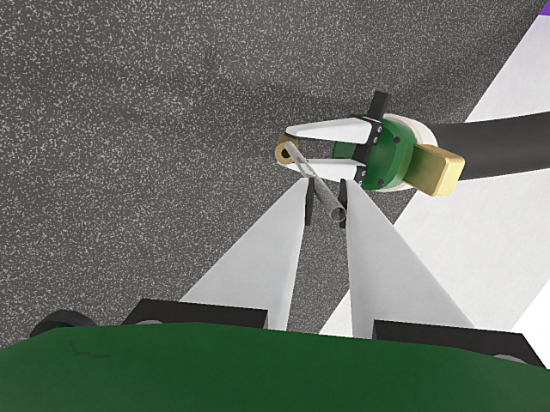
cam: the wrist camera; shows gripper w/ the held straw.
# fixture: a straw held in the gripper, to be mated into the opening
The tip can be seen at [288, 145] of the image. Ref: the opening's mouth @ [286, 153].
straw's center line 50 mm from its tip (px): [305, 168]
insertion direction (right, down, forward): [0.06, -0.34, 0.94]
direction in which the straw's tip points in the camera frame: [-0.09, -0.33, 0.94]

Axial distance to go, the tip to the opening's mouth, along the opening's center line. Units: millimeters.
Hard to tell from nearly end-on: probably 0 to 14 mm. A side view would help.
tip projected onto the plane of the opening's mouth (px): [288, 144]
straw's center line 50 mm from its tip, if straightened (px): [285, 169]

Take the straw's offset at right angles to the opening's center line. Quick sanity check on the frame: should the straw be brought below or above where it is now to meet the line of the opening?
Below

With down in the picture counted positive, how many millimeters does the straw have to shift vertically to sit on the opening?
5 mm

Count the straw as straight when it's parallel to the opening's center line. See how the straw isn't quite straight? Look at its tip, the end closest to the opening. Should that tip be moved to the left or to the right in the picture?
Right

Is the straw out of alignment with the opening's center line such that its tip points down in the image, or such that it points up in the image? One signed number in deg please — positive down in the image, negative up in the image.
+1
